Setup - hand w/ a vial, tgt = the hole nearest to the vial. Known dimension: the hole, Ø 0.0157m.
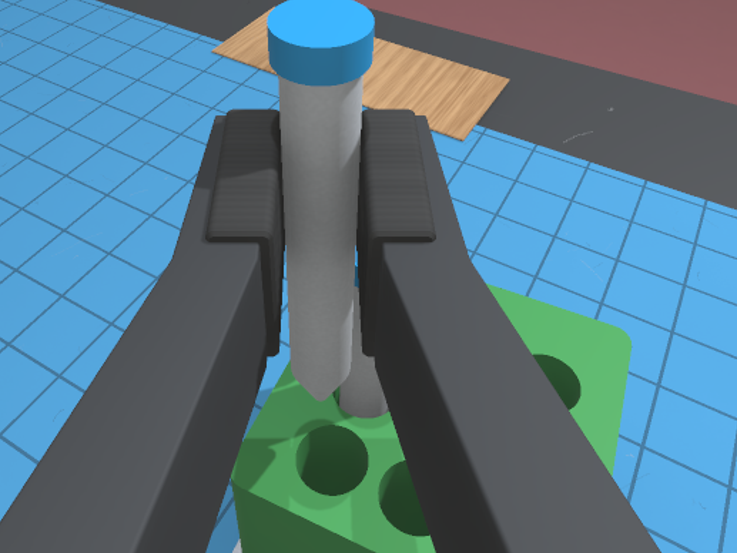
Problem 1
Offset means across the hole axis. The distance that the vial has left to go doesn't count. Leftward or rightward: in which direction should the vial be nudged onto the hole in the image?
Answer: Rightward
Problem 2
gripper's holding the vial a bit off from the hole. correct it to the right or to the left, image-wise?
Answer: to the right
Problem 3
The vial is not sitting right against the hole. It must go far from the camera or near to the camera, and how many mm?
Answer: Near to the camera, by 5.1 mm.
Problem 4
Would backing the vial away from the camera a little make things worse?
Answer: Yes
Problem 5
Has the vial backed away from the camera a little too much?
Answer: Yes
